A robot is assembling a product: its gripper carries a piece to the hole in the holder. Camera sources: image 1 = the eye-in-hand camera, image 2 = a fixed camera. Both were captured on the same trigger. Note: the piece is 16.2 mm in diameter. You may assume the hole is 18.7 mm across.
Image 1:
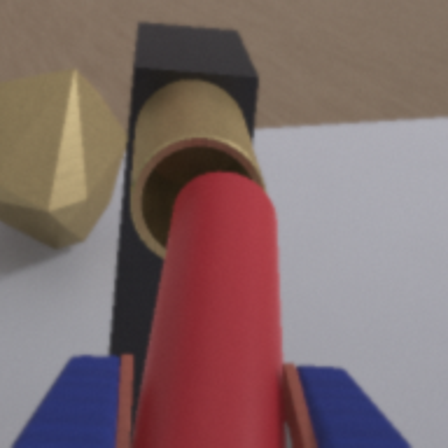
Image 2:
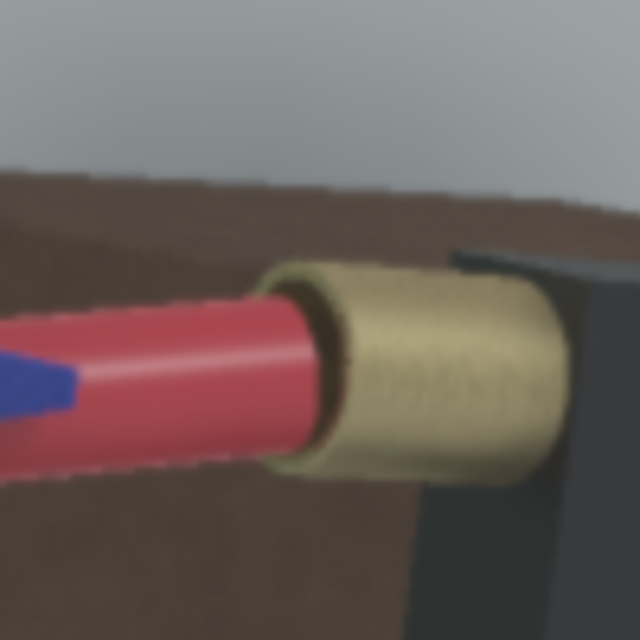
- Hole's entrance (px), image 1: (199, 202)
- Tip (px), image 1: (224, 218)
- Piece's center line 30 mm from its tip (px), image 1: (213, 390)
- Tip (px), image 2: (282, 374)
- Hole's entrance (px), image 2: (290, 367)
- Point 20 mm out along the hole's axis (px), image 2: (127, 356)
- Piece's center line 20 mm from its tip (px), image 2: (103, 391)
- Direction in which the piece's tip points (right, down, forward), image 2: [0.84, -0.10, 0.54]
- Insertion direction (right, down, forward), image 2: [0.75, 0.04, 0.66]
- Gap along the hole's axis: 3.5 mm
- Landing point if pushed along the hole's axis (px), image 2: (311, 376)
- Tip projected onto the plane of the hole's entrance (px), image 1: (222, 207)
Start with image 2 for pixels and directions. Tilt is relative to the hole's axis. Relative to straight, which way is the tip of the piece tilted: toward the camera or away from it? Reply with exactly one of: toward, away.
toward
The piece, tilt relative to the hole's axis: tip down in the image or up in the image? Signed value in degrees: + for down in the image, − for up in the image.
-8
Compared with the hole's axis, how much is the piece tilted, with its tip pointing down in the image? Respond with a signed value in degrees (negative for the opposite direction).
-8
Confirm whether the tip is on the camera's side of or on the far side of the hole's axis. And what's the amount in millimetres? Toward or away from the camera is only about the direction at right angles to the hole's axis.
Camera's side, 3.8 mm
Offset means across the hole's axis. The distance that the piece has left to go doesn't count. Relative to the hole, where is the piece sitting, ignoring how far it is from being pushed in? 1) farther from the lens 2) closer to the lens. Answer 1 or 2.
2
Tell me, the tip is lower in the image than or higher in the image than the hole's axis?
Lower
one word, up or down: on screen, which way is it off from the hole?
down
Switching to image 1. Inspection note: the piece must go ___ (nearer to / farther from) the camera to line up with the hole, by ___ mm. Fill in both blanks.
Nearer to, 1.3 mm
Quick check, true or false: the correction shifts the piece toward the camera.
True
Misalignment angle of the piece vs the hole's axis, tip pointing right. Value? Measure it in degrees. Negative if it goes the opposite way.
9
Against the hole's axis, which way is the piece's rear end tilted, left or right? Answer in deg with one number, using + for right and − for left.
-9
